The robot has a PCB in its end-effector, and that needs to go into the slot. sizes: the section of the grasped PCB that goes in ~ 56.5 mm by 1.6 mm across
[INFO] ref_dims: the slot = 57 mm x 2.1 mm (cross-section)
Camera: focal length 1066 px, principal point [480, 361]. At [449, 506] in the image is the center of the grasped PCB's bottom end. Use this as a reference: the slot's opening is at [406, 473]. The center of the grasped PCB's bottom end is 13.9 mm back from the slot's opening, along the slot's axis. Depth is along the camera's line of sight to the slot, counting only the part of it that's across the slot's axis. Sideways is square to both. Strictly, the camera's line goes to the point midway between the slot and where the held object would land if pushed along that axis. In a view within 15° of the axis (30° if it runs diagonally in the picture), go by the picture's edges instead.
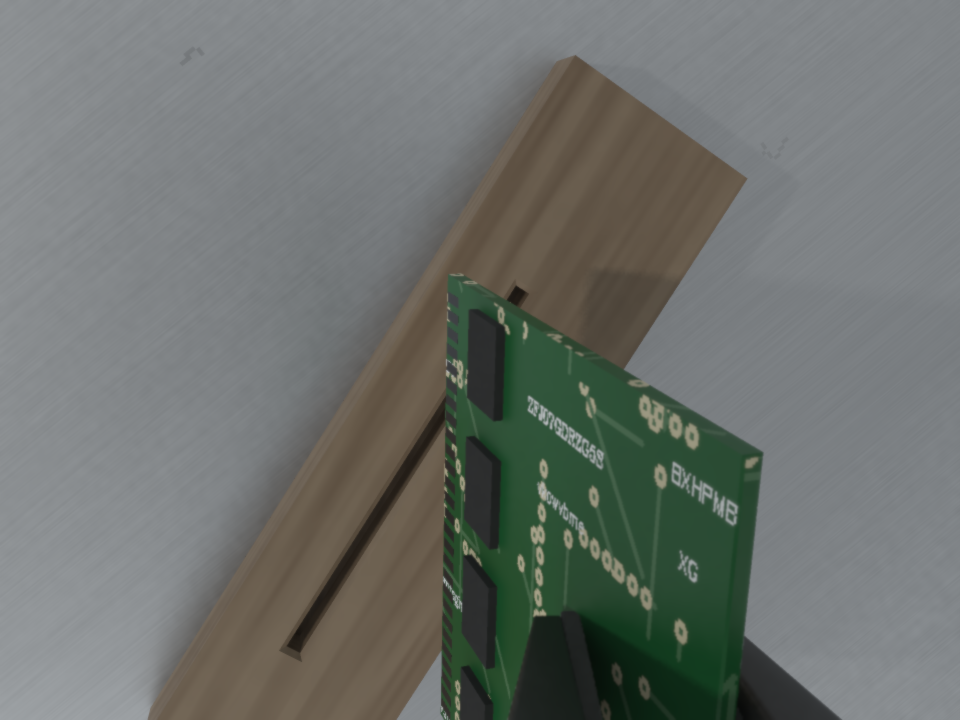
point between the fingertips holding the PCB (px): [624, 674]

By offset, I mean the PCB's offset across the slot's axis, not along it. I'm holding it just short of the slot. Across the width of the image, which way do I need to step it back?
To the left.

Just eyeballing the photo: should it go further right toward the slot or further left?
It should go further left.
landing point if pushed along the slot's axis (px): [434, 472]
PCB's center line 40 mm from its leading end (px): [599, 688]
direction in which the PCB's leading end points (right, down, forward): [-0.35, -0.27, 0.90]

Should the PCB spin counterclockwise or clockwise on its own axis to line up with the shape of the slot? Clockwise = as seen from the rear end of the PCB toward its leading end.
clockwise

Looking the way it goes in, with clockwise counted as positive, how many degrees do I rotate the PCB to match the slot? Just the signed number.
+32.9
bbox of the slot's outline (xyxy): [287, 288, 528, 653]

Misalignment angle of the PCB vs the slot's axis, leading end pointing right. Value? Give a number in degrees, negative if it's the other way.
-7.9

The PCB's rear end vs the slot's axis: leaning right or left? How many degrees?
right, 7.9°

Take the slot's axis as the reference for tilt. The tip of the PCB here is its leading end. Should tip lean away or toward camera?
away

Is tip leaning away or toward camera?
toward
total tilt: 11.6°
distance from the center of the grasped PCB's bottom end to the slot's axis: 4 mm
